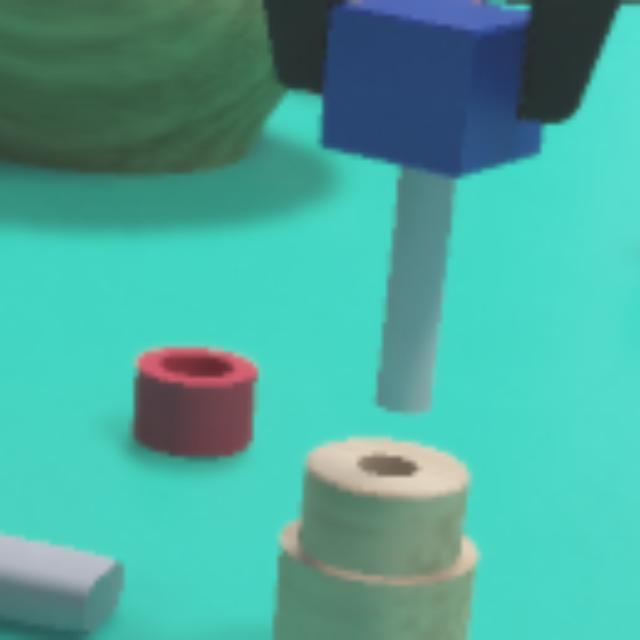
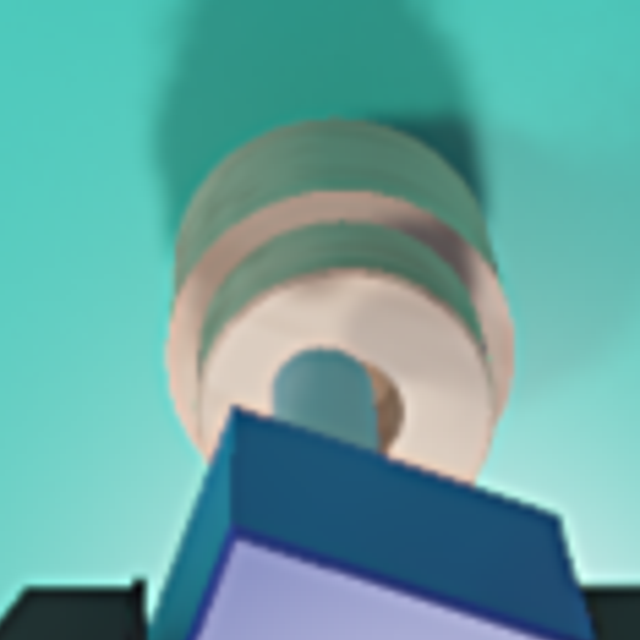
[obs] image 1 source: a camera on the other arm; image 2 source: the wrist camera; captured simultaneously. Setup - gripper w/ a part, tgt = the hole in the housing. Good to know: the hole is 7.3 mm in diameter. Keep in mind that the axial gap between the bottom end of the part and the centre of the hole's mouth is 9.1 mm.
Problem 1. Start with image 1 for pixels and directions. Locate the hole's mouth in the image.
(387, 465)
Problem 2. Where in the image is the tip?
(402, 404)
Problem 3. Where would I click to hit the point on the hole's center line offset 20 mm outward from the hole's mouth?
(406, 294)
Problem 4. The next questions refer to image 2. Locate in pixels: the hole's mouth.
(346, 414)
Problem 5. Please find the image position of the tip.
(321, 395)
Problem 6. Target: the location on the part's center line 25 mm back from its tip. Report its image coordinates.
(334, 583)
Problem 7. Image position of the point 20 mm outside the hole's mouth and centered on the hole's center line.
(359, 552)
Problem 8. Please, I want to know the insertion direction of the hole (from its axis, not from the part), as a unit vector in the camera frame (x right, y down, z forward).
[-0.01, -0.21, 0.98]
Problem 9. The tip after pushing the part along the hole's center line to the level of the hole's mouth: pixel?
(317, 339)
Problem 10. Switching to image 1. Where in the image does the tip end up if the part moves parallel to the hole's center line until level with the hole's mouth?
(394, 482)
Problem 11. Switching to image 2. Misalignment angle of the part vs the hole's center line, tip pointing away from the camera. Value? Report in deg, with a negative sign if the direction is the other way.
0.0
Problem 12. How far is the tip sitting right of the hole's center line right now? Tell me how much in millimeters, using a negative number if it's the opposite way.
-1.4
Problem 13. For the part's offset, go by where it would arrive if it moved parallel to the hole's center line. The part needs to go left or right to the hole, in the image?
Right
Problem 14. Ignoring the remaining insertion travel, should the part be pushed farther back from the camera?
Yes.
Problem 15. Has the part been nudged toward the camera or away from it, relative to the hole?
Toward it
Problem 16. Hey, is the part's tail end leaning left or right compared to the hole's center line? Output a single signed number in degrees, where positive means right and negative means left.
0.0
